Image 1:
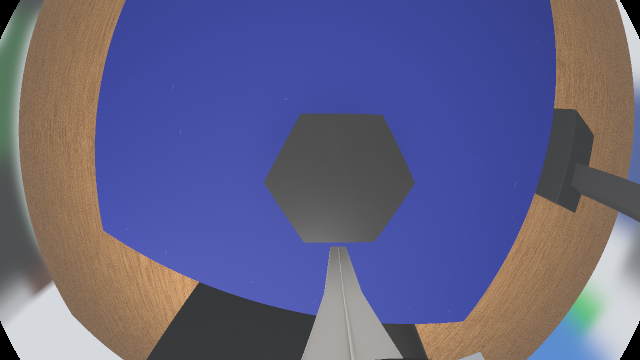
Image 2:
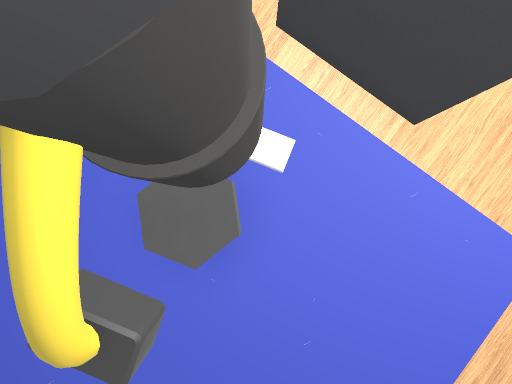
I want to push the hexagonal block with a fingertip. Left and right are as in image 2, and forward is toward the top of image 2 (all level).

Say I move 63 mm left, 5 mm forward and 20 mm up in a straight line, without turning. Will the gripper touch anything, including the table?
No.
